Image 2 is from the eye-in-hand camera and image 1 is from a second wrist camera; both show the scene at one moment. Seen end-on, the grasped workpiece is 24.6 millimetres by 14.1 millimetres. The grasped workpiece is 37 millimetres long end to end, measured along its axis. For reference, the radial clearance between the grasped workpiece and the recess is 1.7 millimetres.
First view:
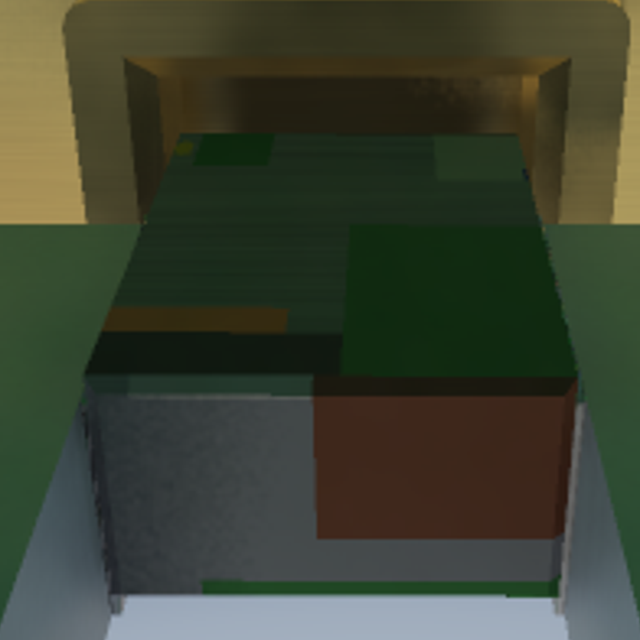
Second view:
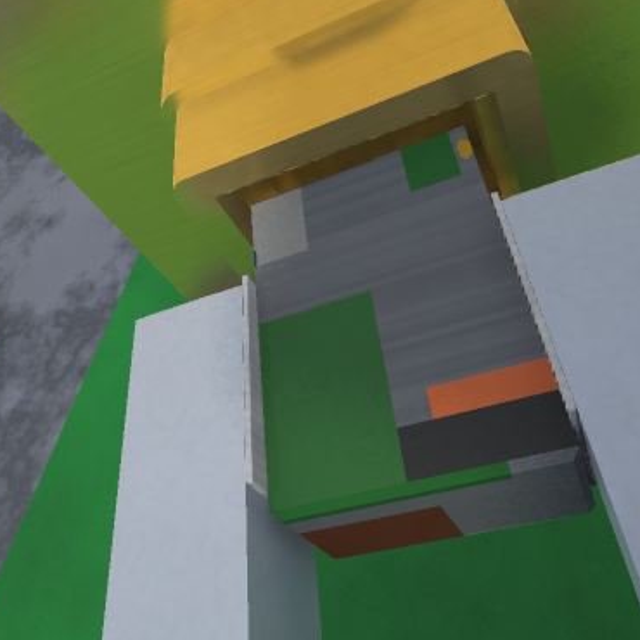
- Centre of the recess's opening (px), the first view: (348, 196)
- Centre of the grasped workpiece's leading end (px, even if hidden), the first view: (350, 218)
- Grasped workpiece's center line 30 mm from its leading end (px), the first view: (337, 428)
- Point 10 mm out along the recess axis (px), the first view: (345, 252)
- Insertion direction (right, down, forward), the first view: [0.00, -0.50, 0.86]
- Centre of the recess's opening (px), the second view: (375, 208)
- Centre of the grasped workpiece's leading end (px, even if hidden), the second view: (371, 202)
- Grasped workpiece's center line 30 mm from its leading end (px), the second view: (421, 440)
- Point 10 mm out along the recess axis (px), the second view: (389, 274)
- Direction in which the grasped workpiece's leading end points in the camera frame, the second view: [-0.04, -0.78, 0.63]
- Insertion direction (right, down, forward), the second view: [-0.04, -0.78, 0.63]
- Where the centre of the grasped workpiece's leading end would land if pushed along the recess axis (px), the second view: (370, 200)
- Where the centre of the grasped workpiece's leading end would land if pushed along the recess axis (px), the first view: (350, 216)
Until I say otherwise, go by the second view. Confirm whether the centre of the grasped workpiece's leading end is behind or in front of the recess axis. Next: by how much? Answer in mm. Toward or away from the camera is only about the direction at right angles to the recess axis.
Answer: In front, 1.6 mm
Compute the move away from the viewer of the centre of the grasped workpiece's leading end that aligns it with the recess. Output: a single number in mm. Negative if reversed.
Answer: 1.6
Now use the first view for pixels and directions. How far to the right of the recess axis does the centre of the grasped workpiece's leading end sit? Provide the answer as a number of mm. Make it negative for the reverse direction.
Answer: 0.2
